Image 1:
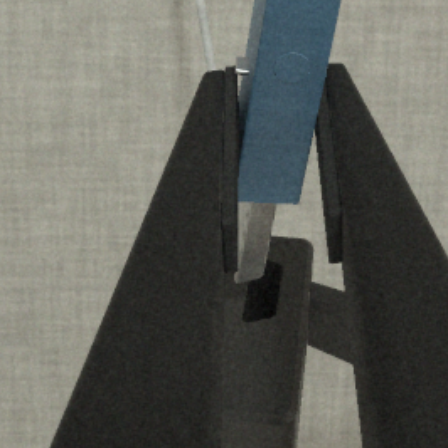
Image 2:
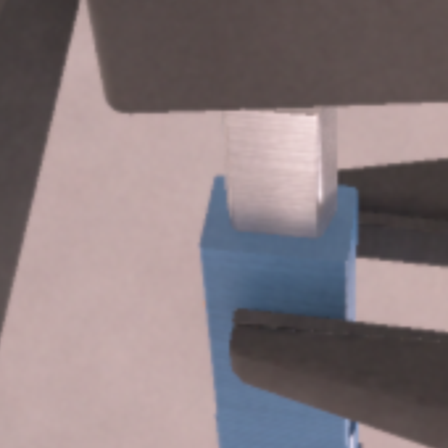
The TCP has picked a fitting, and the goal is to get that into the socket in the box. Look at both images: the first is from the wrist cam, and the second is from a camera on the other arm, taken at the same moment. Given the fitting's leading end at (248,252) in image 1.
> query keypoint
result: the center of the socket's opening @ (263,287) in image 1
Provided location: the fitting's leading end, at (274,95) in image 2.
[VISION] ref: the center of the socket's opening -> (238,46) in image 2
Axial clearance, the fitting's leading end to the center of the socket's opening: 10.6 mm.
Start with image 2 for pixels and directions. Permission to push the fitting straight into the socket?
No. Swing the fitting's rear end 6° away from the camera, pivoting on its tip. Turn it 9° clockwise, as seen from its rear end. Shift the fitting 3.0 mm left and 2.1 mm towards the camera. Then push it straight in.
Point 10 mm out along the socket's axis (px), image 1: (265,241)
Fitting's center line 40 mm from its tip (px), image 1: (287,39)
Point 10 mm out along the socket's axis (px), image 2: (243,112)
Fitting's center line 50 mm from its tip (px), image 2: (287,387)
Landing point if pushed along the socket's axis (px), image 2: (270,25)
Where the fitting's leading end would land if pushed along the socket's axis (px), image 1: (247,302)

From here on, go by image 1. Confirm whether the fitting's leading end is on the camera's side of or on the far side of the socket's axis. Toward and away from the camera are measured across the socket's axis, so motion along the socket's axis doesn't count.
Camera's side
